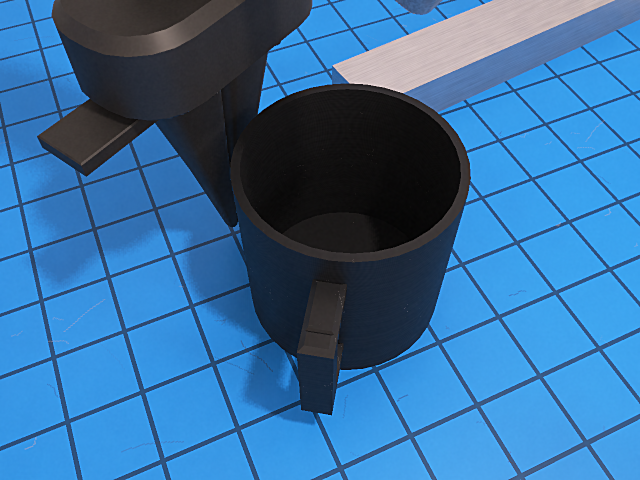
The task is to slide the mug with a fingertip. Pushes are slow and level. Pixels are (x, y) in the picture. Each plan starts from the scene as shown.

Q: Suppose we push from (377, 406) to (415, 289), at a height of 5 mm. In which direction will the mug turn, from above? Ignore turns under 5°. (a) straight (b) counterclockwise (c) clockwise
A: b

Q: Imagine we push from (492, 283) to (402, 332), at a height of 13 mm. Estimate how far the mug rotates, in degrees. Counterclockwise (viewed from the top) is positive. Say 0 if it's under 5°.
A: -21

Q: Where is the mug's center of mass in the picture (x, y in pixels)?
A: (344, 252)

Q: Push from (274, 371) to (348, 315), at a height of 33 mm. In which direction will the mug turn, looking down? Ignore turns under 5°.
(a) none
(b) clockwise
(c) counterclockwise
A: c

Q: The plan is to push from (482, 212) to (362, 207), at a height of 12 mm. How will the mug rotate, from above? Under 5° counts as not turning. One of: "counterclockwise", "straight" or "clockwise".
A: counterclockwise

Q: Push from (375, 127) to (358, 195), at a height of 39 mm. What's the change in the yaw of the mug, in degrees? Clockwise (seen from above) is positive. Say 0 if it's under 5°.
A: 0

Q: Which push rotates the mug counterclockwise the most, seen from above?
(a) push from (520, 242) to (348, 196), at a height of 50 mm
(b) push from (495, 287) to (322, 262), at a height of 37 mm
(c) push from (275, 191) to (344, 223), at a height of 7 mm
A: (a)
